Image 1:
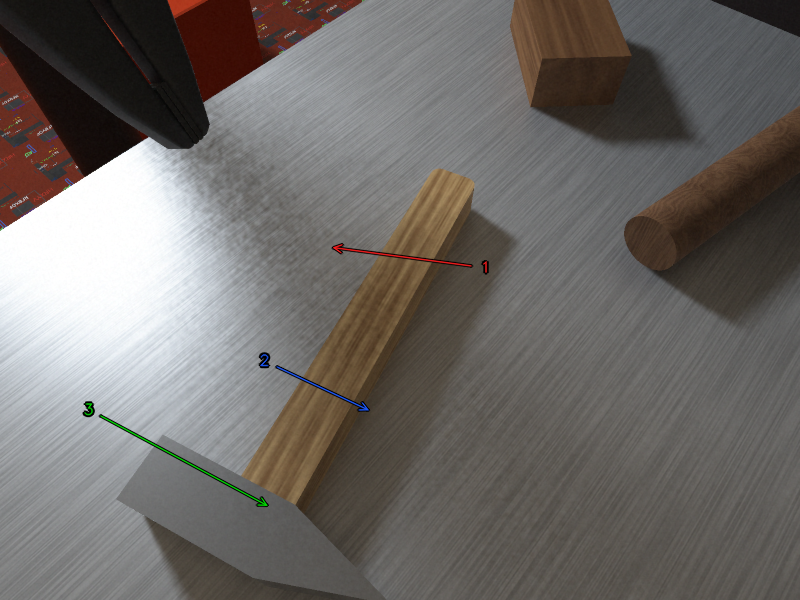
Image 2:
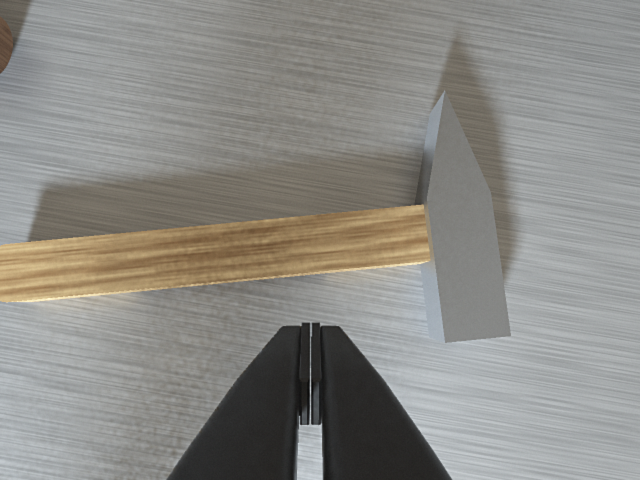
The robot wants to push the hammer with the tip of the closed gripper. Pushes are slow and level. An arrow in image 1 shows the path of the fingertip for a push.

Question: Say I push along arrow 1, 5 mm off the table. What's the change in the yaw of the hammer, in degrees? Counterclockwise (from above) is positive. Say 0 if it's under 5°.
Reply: 29
